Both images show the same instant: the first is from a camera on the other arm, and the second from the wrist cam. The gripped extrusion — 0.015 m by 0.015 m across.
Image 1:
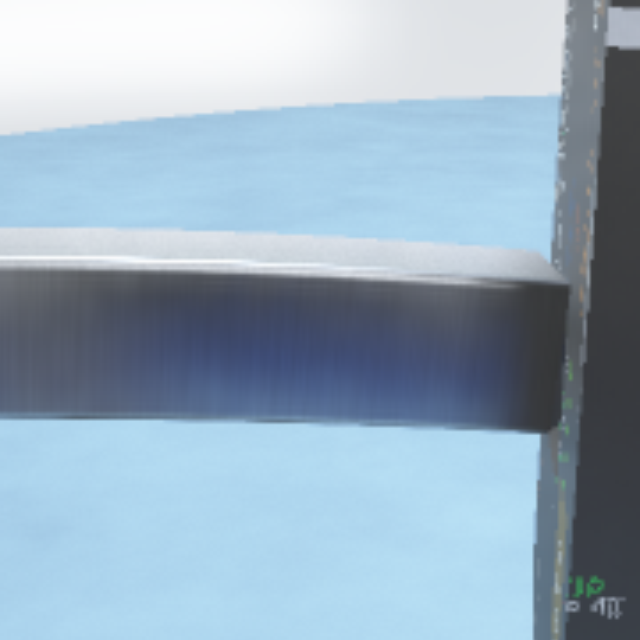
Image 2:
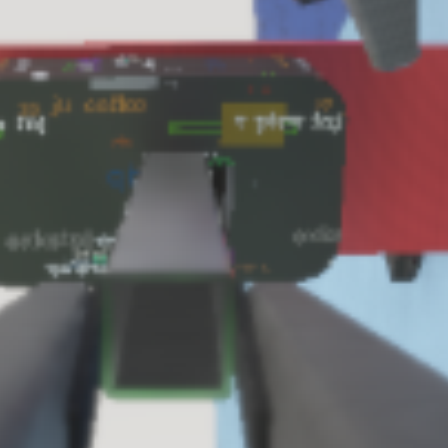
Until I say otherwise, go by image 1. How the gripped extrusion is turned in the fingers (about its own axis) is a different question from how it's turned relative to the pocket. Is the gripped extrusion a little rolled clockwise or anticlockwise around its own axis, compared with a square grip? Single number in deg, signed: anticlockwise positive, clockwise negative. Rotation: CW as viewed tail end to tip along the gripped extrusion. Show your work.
Across its tip, its midline runs from [532, 412] to [552, 265]
Square in the fingers, that would run from [532, 412] to [552, 265]
So it's rolled about 0°
Final answer: 0

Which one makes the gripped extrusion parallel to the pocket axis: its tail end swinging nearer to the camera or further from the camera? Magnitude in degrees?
Further, 11 degrees

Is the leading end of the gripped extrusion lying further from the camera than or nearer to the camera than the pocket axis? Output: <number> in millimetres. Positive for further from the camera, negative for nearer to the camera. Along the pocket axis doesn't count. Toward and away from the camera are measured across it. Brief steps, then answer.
Image 1: tip at [542, 339], pocket at [557, 373]
Image 2: tip at [175, 184], pocket at [194, 200]
Let g be the gap along the axis, d the offset away from image 1's camera, and s the offset downward in image 1
s ≈ -3.3 mm
In image 1 it looks 1.6 mm out along the axis: 1.0 g + 0.07 d = 1.6
In image 2 it looks -4.8 mm out along the axis: 0.32 g + 0.95 d = -4.8
Solving: g = 2.0 mm, d = -5.7 mm
Final answer: -5.7

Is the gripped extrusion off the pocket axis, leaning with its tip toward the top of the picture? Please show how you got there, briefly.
Tip at [542, 339]
30 mm back along its center line: [228, 323]
If it were straight, that would be at [231, 333]
The difference has a component of 8.6 px toward the top of the picture
At about 10.45 px/mm, that's 8.6 / 10.45 = 0.8 mm
Its tail end leans asin(0.8 / 30) = 2° that way, so its tip points toward the bottom of the picture
Final answer: No
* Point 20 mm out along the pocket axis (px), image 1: [357, 367]
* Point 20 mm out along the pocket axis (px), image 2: [202, 228]
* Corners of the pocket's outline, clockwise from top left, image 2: [162, 170], [226, 169], [225, 229], [162, 230]
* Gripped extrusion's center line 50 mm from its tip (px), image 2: [174, 216]
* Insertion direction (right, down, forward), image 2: [-0.07, -0.32, 0.94]
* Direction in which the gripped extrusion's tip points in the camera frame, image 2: [0.01, -0.15, 0.99]
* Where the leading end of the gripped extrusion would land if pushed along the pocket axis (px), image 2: [175, 182]
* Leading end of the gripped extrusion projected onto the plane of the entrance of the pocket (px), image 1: [562, 340]
